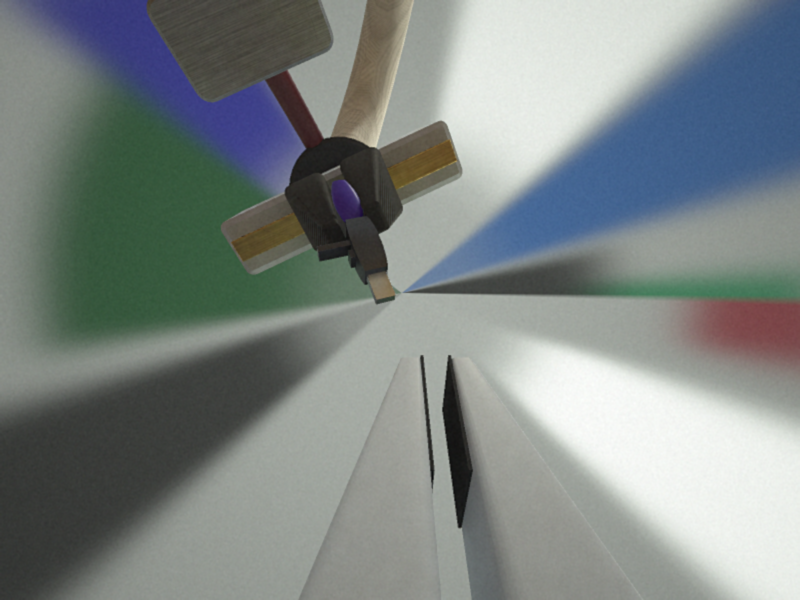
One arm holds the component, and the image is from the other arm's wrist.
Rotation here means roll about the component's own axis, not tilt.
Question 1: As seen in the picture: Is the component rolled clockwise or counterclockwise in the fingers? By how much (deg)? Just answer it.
18 degrees clockwise
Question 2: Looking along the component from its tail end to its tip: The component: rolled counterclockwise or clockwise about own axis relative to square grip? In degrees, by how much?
18 degrees counterclockwise
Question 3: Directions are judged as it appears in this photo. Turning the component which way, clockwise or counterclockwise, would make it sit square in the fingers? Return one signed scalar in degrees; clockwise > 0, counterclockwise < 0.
-18
